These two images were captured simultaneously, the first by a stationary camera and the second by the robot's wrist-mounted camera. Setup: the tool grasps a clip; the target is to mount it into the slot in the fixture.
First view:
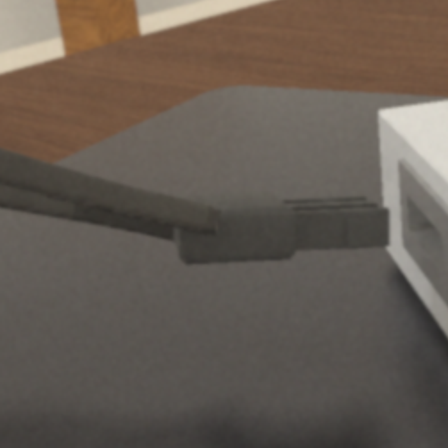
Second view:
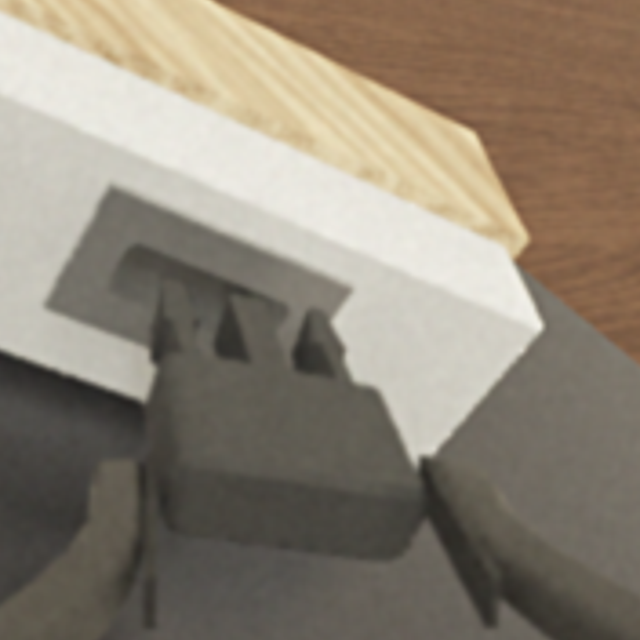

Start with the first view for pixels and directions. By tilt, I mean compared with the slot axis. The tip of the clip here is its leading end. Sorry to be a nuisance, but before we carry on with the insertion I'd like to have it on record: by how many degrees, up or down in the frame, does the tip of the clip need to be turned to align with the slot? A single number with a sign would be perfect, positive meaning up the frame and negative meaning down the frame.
+6°
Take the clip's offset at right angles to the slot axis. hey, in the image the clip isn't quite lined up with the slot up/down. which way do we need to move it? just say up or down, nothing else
down
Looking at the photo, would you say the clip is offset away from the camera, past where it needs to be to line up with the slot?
No
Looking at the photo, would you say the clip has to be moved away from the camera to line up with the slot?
Yes
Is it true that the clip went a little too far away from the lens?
No
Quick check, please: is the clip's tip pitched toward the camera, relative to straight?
No
